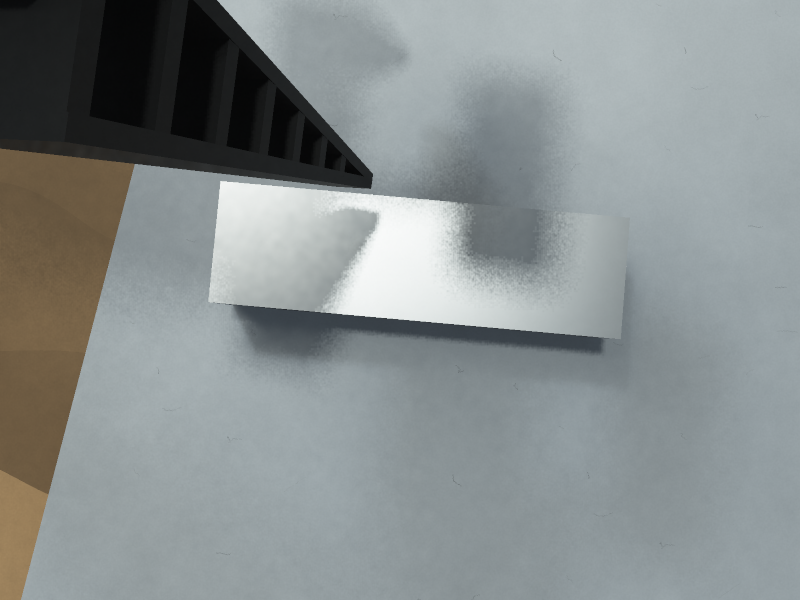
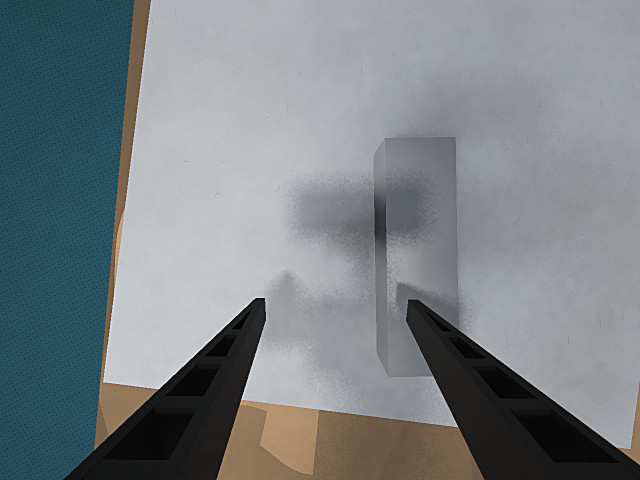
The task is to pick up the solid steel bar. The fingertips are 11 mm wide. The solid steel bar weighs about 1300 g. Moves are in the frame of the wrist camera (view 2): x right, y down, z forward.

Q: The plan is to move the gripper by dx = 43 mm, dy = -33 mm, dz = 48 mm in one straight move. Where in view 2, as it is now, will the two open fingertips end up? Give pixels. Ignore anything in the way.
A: (350, 236) and (450, 237)

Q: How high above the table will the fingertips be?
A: 15 mm

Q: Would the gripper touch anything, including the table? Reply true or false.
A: true
